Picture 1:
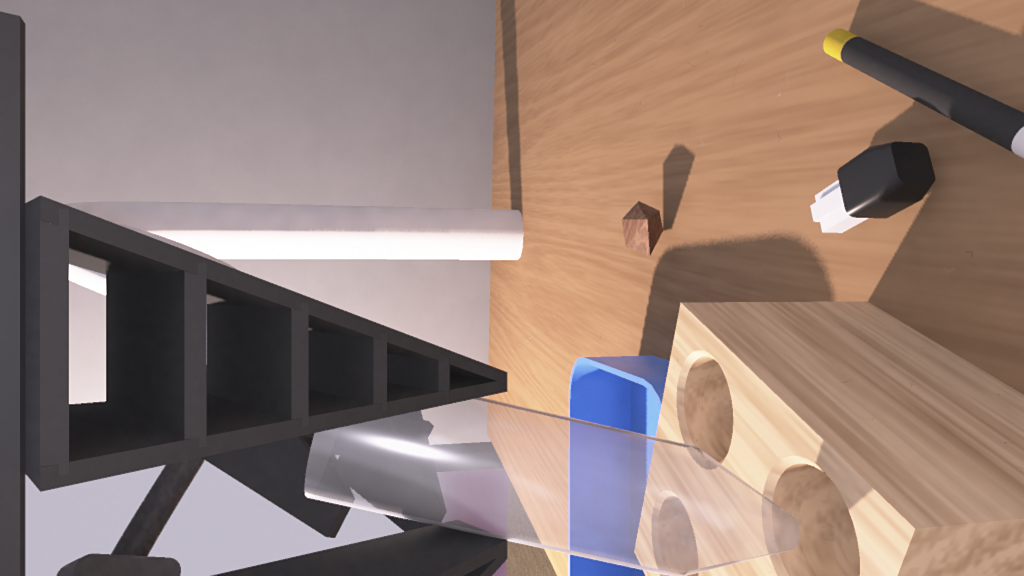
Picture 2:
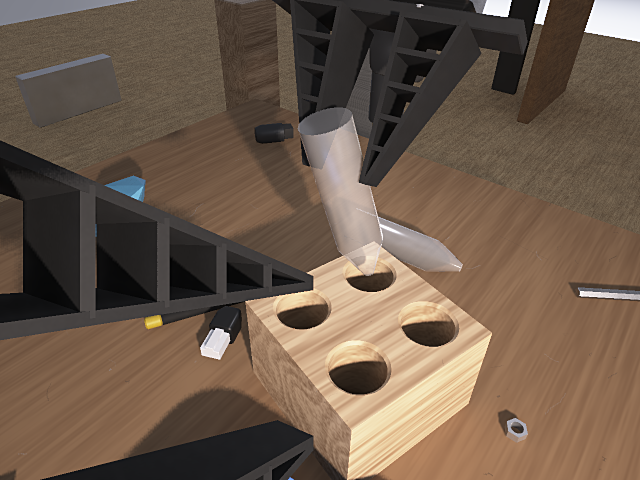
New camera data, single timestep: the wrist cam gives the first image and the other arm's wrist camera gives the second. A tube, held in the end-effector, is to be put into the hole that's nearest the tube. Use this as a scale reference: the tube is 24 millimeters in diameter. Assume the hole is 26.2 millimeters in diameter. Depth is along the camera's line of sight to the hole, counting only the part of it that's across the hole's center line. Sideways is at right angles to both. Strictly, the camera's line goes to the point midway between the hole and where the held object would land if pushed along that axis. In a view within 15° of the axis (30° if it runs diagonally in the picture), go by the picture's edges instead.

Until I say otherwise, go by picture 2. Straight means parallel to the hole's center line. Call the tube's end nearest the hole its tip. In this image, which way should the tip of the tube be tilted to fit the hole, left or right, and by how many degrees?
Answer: Left, 16 degrees
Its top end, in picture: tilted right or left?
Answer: left
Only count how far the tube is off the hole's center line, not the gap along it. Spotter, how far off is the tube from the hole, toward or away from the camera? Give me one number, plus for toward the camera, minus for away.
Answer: +1 mm
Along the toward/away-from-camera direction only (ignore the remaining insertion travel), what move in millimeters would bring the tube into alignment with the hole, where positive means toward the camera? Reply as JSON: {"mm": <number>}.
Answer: {"mm": -1}
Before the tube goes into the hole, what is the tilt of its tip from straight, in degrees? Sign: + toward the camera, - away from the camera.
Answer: -3°
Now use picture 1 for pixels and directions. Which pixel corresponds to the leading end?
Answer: [791, 533]
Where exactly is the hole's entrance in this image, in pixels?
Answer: [805, 535]
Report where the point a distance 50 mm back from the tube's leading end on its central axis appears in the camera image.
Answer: [538, 477]
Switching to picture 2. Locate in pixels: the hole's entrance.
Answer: [369, 273]
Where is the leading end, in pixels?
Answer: [368, 271]
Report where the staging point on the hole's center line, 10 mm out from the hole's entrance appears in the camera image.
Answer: [370, 259]
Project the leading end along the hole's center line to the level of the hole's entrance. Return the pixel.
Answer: [368, 274]
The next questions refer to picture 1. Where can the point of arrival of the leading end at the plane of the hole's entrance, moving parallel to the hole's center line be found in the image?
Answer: [800, 532]
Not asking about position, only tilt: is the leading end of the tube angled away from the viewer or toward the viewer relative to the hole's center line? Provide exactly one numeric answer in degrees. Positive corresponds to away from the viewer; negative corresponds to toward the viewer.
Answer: -3
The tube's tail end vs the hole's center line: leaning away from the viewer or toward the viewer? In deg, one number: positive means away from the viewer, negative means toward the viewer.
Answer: +3
